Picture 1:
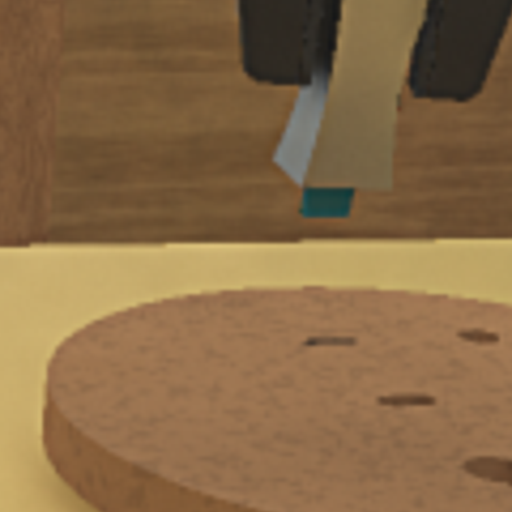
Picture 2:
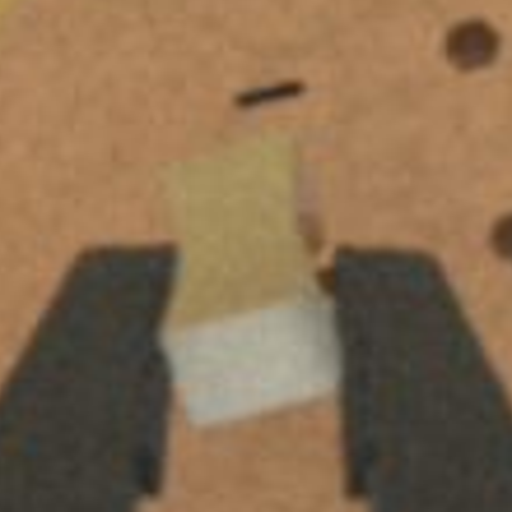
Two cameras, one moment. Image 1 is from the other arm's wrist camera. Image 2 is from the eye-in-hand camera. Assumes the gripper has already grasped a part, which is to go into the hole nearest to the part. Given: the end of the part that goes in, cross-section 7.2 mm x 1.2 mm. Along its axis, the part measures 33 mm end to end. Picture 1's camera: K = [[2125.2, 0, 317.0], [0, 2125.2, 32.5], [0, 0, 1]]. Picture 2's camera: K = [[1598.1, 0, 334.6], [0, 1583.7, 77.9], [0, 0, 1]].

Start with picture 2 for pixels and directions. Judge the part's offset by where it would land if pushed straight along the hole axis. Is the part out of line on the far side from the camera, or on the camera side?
On the far side from the camera, 0.9 mm.

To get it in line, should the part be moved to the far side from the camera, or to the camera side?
To the camera side, 0.9 mm.

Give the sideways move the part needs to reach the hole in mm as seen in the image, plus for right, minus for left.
+2.6 mm

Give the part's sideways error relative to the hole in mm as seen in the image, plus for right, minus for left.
-2.6 mm

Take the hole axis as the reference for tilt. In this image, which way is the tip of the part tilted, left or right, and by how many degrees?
Left, 6 degrees

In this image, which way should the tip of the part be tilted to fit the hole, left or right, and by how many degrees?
Right, 6 degrees

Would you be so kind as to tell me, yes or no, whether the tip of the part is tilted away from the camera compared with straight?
No

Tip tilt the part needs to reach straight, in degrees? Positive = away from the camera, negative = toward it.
+7°

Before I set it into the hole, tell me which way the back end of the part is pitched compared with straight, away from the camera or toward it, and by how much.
Away from the camera by 7°

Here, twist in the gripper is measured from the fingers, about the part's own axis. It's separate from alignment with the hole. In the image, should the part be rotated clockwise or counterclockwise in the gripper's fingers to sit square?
clockwise

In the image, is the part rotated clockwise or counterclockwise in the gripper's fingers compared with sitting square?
counterclockwise

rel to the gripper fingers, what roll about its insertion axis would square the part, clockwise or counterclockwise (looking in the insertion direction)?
clockwise
